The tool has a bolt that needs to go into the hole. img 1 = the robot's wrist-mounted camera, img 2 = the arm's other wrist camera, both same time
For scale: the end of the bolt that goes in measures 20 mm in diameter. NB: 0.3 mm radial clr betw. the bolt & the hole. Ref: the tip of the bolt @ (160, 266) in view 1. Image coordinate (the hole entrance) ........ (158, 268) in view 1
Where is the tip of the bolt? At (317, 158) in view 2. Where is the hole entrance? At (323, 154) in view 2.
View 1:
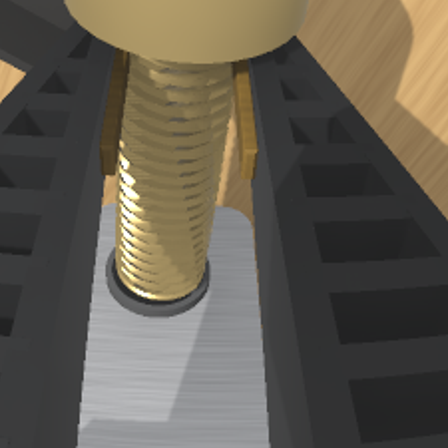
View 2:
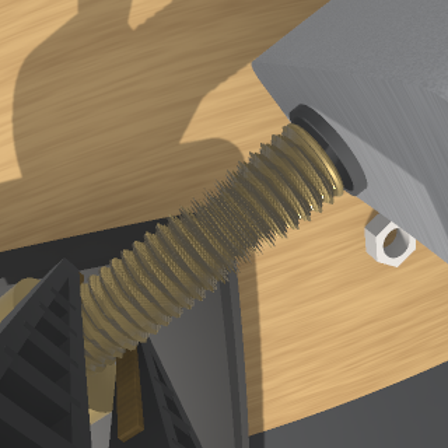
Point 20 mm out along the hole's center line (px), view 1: (158, 209)
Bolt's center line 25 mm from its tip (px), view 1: (166, 191)
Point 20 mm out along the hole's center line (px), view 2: (254, 210)
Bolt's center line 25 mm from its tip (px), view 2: (227, 226)
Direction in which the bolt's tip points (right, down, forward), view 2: [0.77, -0.59, -0.26]
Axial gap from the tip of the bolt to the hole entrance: 1.8 mm
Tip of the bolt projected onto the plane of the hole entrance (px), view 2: (323, 153)
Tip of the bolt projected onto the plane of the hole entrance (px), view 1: (160, 271)
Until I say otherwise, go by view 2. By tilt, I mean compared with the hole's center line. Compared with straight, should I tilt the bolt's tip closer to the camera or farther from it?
Closer to the camera.
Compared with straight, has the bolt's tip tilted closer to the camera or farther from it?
Farther from the camera.
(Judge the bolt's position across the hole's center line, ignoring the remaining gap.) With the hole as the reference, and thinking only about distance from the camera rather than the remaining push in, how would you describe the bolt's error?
Closer to the camera than the target
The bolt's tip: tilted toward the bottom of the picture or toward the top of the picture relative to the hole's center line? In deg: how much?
2° down
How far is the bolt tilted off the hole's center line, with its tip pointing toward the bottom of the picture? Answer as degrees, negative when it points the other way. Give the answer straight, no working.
2
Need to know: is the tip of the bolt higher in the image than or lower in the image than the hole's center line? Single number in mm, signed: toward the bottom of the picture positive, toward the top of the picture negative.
-0.1
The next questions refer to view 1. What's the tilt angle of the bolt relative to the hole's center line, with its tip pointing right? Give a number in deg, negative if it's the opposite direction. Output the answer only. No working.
-2
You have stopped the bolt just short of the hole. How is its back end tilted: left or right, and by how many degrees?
Right, 2°
